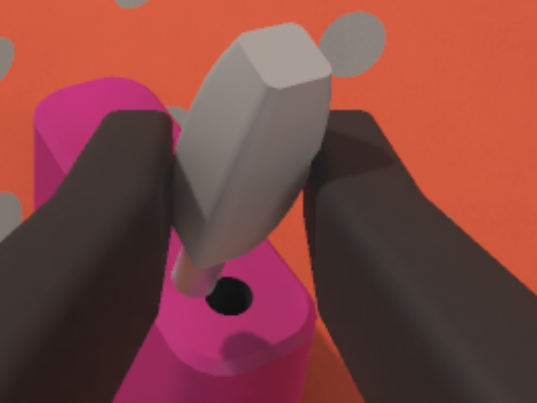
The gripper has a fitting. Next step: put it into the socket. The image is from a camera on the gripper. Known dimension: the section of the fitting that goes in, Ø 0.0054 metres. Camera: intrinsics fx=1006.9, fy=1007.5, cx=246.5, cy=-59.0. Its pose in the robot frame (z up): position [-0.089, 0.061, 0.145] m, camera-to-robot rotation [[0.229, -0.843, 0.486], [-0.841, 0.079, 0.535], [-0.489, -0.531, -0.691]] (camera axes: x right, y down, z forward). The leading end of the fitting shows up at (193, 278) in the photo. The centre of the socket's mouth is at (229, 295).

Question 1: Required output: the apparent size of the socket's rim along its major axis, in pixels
49

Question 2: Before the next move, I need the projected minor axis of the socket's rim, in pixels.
38

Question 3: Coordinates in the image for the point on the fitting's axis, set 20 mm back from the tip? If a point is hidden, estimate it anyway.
(235, 175)

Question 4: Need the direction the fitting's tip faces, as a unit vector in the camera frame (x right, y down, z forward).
[-0.25, 0.75, 0.61]

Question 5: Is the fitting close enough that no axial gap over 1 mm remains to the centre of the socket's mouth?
No

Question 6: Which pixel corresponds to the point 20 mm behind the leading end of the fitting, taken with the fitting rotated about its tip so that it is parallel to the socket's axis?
(208, 148)

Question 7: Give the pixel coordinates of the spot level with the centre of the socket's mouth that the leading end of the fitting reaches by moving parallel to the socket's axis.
(188, 322)

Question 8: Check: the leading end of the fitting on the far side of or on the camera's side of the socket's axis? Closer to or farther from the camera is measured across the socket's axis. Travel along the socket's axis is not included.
Camera's side

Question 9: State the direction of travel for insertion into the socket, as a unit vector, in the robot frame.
[-0.52, 0.42, -0.75]

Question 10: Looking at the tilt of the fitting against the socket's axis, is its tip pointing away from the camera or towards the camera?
Away

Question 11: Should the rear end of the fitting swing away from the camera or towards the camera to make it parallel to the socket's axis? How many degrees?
9.1° away

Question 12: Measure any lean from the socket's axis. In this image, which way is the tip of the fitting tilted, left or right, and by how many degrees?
Left, 9.5 degrees

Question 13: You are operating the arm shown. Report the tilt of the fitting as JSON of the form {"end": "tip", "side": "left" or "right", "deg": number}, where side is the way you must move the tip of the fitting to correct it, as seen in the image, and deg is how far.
{"end": "tip", "side": "right", "deg": 9.5}

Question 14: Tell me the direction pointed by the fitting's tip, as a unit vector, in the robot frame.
[-0.39, 0.60, -0.70]

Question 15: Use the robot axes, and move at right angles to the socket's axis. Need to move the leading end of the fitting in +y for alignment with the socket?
No
